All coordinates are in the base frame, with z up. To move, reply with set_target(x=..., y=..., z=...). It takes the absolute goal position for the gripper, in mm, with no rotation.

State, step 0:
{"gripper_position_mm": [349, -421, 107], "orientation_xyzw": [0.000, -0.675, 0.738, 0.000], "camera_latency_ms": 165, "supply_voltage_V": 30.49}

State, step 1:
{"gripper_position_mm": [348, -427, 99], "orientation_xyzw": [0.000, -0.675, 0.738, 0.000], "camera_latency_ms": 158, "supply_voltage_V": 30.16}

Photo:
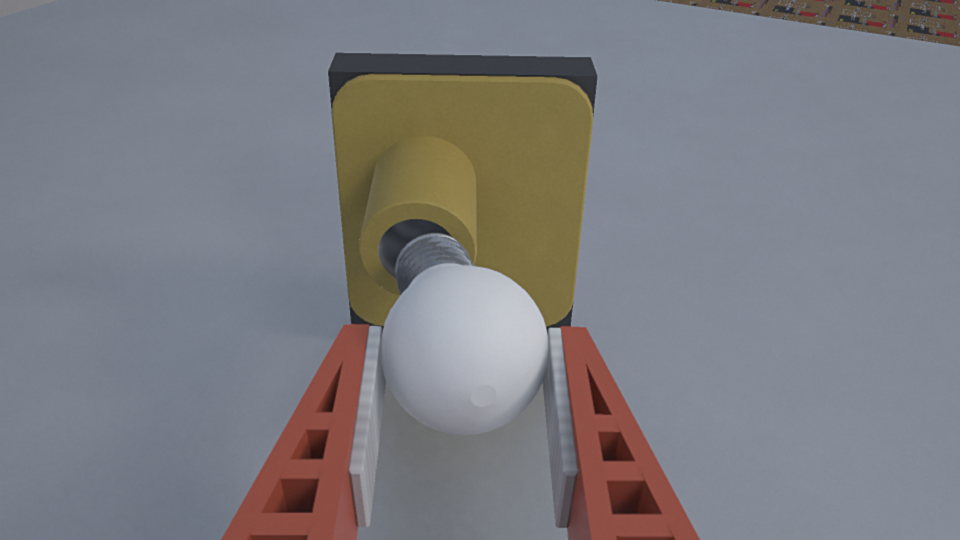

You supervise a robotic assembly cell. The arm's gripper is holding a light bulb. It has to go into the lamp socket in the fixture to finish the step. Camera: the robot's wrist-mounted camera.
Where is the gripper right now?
[348, -427, 99]
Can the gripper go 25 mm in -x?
set_target(x=323, y=-427, z=99)
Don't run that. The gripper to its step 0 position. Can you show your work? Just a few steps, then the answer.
Now at [348, -427, 99]
Move by [1, 6, 8]
x: 348 + 1 = 349
y: -427 + 6 = -421
z: 99 + 8 = 107
=> set_target(x=349, y=-421, z=107)
